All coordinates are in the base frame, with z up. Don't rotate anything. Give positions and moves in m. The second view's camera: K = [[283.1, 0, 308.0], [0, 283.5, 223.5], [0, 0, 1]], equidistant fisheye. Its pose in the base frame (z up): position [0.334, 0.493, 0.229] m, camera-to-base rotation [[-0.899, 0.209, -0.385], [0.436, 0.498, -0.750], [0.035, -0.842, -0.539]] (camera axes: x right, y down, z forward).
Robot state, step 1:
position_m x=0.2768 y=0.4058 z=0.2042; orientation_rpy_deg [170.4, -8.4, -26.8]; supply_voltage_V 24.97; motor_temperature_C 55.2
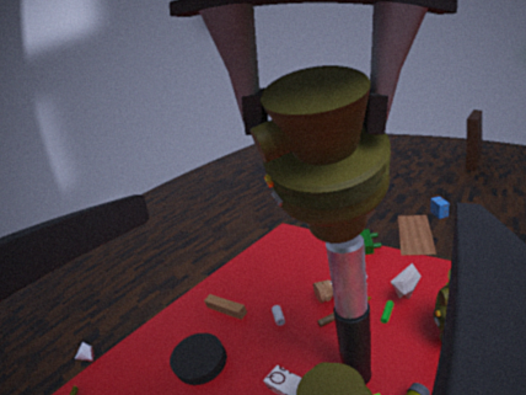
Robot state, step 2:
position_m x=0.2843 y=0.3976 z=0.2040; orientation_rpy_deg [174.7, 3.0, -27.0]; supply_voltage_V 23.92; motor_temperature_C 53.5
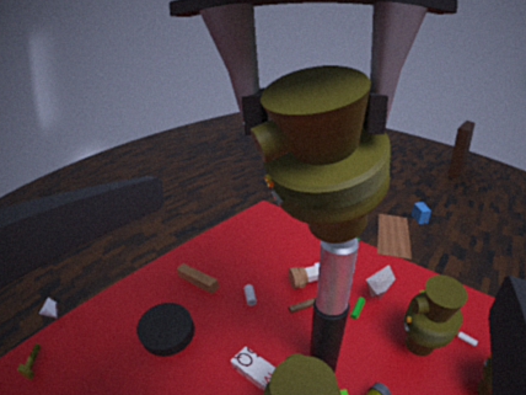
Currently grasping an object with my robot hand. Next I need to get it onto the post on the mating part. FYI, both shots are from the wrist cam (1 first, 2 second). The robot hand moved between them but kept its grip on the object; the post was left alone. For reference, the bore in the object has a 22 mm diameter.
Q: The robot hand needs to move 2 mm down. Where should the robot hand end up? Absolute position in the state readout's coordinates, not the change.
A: x=0.2843 y=0.3976 z=0.2020
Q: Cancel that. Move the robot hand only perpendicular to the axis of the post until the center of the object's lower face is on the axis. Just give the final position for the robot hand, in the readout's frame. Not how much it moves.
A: x=0.2834 y=0.4010 z=0.2040
